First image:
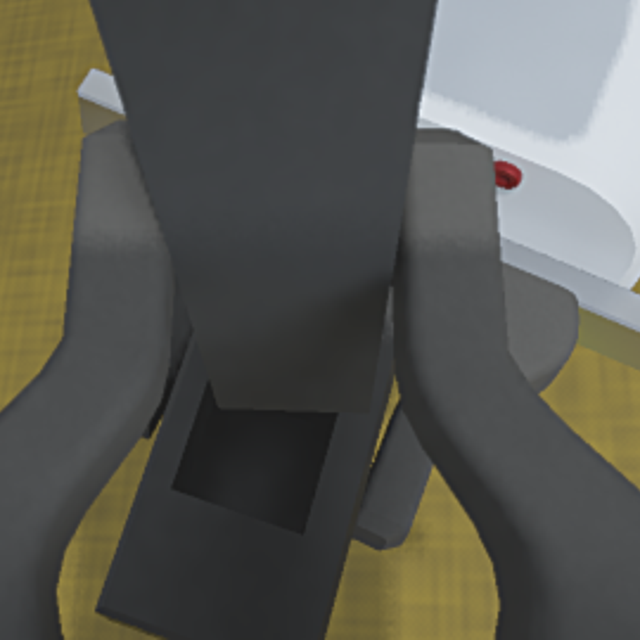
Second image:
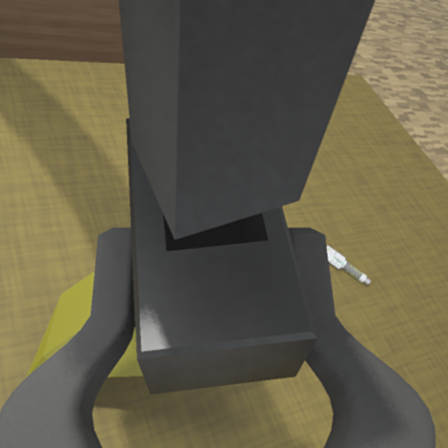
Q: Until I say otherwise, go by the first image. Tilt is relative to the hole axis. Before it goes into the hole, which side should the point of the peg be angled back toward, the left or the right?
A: It should be angled back toward the left.
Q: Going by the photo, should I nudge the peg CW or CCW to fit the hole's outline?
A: Nudge it 15° CW.
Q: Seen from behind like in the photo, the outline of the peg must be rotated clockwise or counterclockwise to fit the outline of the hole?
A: clockwise
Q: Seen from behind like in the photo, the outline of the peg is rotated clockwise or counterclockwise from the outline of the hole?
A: counterclockwise
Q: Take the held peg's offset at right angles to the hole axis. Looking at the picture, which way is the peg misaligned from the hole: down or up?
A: Up
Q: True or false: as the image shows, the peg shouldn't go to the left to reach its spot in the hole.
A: False
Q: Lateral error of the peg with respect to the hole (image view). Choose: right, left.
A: Right
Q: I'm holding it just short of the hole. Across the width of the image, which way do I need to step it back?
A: To the left.
